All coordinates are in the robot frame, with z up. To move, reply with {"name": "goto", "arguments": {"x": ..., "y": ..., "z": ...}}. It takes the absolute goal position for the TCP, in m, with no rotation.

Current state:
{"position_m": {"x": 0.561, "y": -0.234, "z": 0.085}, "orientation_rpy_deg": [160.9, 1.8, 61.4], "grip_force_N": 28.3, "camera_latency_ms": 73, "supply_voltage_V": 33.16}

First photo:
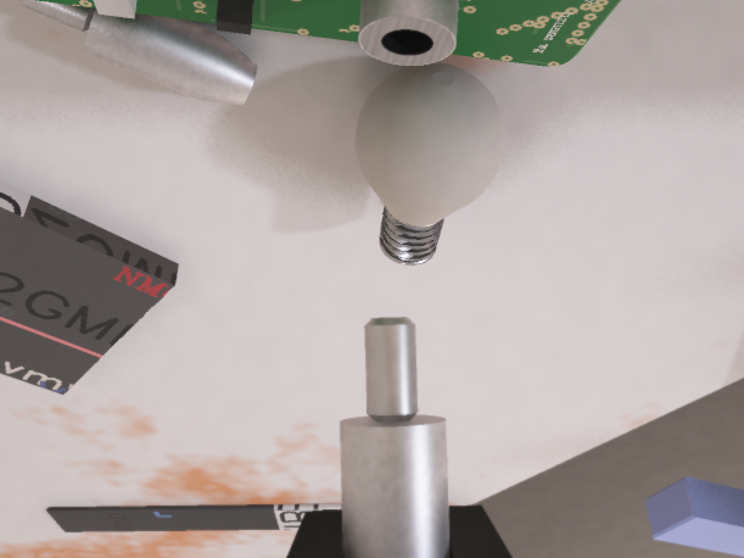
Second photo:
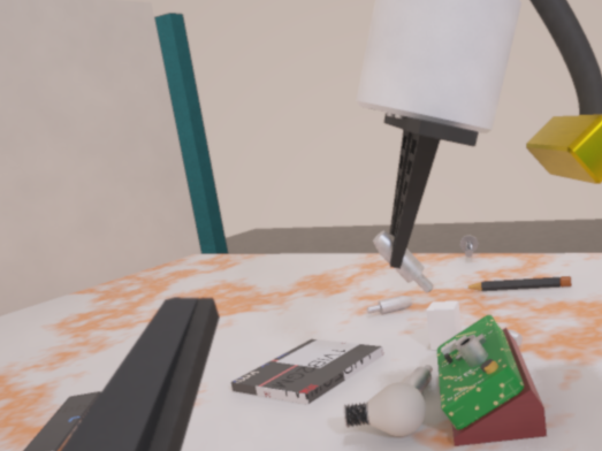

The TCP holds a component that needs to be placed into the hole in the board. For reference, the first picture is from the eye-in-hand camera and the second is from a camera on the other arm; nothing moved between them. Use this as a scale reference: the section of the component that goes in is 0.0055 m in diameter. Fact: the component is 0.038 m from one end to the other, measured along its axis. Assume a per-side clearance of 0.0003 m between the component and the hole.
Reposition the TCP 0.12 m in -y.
{"name": "goto", "arguments": {"x": 0.561, "y": -0.354, "z": 0.085}}
